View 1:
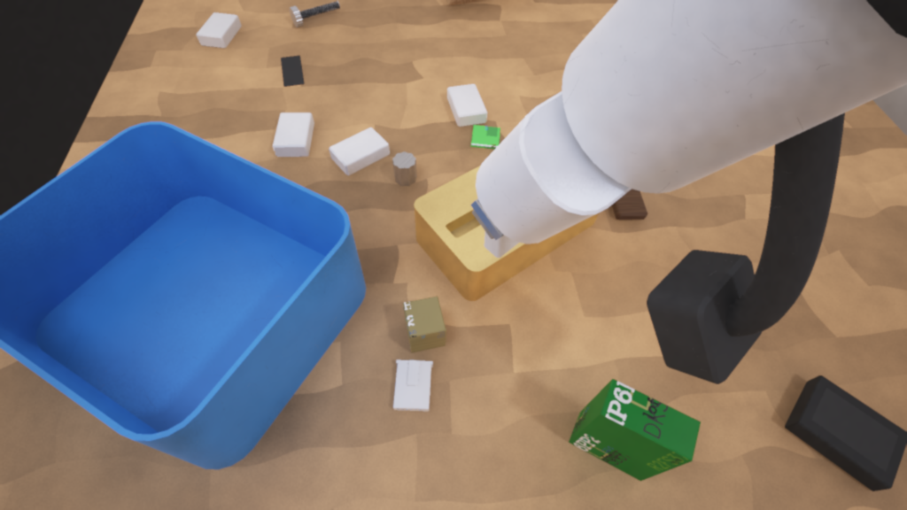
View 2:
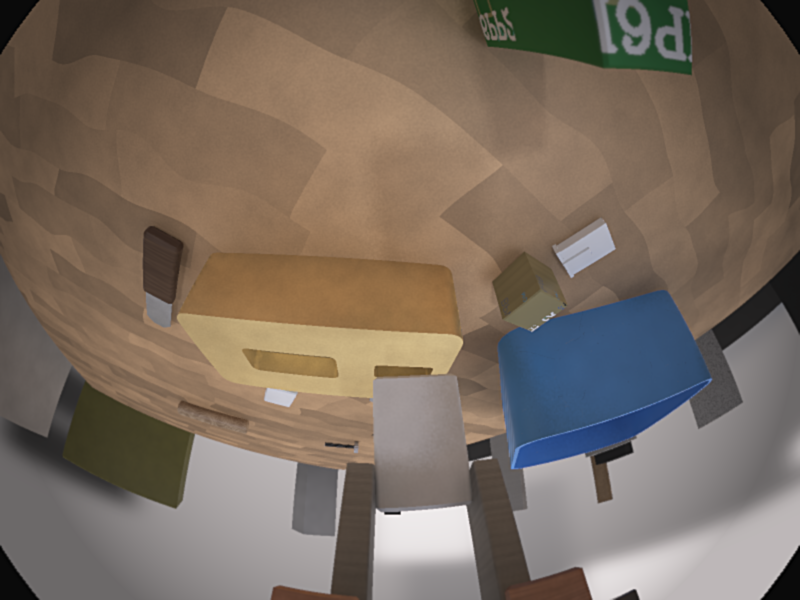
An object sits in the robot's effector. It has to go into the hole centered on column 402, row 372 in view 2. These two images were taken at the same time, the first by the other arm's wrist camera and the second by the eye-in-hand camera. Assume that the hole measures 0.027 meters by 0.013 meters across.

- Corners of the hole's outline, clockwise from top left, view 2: (374, 364), (434, 367), (428, 379), (373, 377)
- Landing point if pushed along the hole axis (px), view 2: (412, 330)
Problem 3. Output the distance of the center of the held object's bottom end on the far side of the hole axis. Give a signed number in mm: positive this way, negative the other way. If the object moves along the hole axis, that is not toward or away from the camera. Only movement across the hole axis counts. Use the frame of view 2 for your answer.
-35.1
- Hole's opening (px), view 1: (467, 222)
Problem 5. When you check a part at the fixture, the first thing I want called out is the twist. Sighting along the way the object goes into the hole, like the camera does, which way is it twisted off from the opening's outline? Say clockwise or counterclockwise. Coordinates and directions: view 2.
counterclockwise
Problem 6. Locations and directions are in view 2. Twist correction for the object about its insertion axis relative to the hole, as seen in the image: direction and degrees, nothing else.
clockwise 5°
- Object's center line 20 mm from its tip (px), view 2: (418, 440)
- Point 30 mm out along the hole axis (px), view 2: (403, 435)
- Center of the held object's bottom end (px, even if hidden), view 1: (506, 240)
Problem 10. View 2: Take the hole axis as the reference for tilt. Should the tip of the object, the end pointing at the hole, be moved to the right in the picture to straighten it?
Yes
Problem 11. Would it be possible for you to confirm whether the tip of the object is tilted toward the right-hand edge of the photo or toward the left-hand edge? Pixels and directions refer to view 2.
It is tilted toward the left-hand edge.
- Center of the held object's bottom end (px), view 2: (414, 381)
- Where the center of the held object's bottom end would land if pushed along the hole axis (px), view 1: (502, 259)
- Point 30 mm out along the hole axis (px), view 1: (469, 191)
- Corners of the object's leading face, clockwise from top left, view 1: (485, 246), (515, 223), (527, 234), (498, 257)
